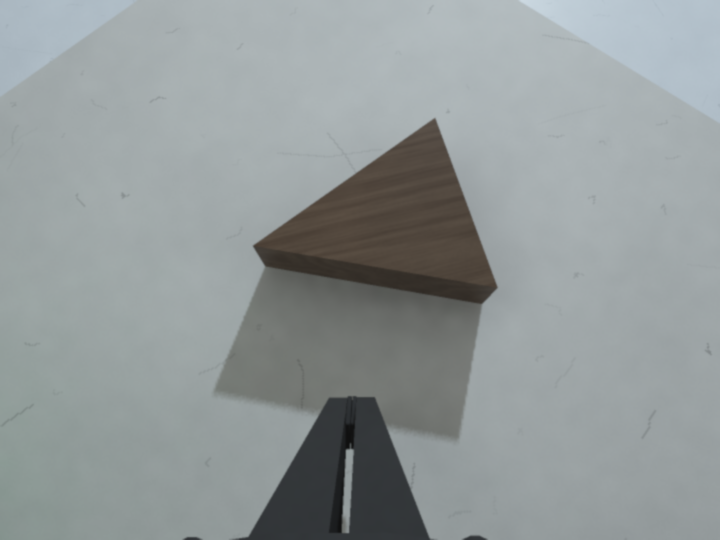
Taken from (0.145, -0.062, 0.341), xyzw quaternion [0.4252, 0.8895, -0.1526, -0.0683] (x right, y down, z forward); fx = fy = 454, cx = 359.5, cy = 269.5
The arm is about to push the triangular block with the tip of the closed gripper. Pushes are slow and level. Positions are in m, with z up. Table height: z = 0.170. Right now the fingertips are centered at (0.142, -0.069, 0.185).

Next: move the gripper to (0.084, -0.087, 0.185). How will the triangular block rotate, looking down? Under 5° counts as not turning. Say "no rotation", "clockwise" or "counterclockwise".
counterclockwise

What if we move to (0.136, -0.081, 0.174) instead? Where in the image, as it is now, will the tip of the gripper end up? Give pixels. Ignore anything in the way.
(338, 374)

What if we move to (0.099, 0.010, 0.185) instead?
(633, 462)

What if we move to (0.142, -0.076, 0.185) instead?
(337, 392)

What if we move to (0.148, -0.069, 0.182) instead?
(341, 421)

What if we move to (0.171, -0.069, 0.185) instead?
(294, 481)
